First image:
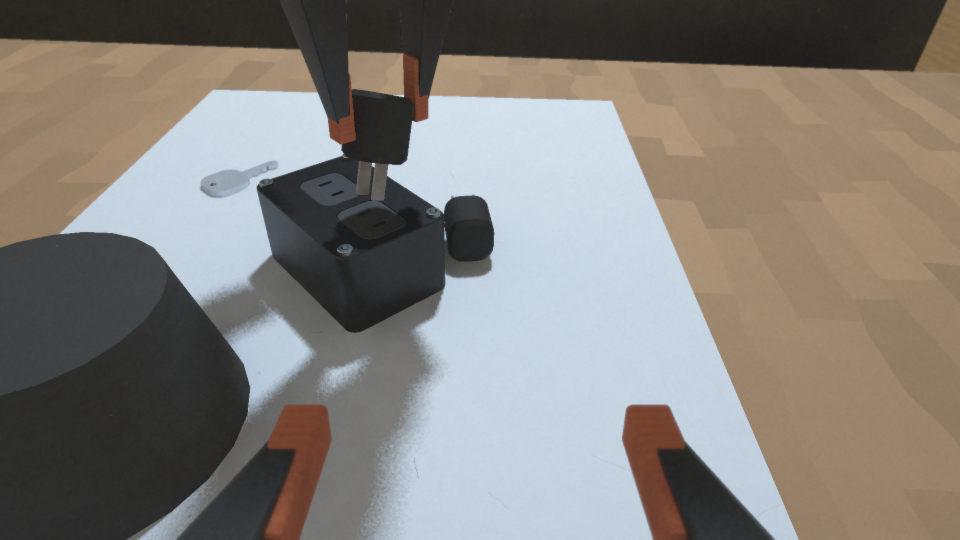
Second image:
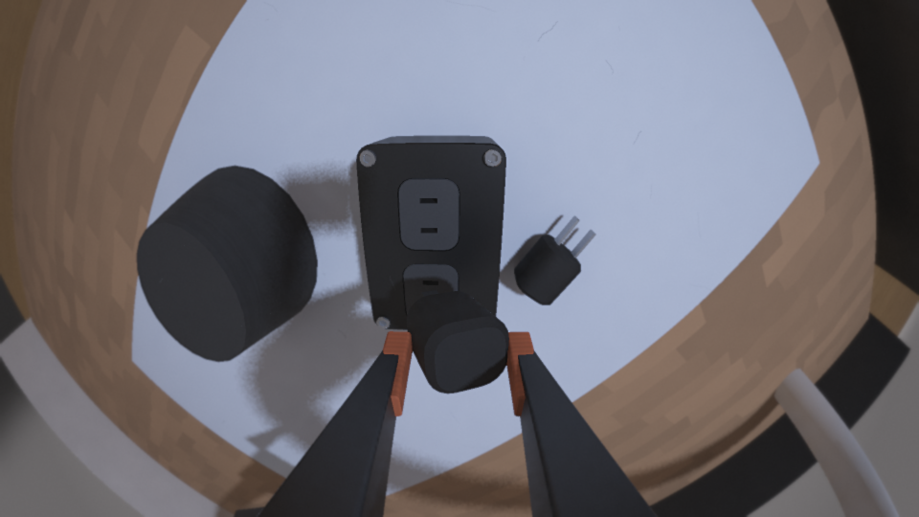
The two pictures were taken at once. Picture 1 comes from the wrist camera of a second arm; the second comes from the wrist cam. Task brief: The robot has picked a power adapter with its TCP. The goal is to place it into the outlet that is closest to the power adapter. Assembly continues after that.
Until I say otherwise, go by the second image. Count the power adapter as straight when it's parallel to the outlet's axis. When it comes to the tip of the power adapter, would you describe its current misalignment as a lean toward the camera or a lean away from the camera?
Away

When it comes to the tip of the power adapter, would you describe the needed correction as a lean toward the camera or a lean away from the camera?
Toward

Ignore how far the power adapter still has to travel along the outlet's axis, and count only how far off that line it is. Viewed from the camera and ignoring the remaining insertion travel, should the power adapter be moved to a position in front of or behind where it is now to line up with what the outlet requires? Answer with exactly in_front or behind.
behind

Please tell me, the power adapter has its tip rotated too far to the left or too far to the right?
Too far to the left.
